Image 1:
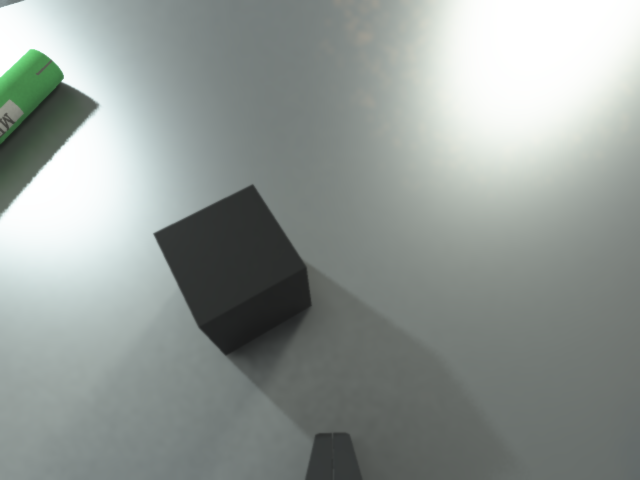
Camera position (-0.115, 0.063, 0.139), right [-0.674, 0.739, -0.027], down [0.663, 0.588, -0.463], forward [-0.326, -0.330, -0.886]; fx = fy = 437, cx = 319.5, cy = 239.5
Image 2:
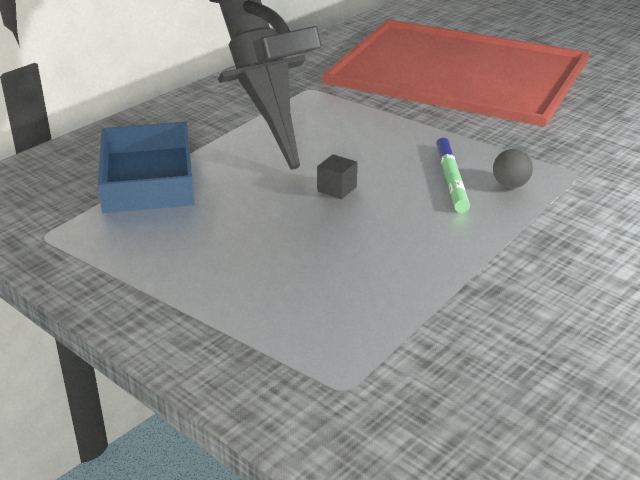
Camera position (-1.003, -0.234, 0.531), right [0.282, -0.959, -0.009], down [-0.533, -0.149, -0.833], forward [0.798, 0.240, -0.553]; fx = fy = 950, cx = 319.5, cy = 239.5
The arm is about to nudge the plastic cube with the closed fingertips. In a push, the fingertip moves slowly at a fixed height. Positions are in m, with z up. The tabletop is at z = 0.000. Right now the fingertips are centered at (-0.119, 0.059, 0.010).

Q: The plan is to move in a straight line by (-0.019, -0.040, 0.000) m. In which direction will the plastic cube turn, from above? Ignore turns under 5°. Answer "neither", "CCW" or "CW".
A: CCW
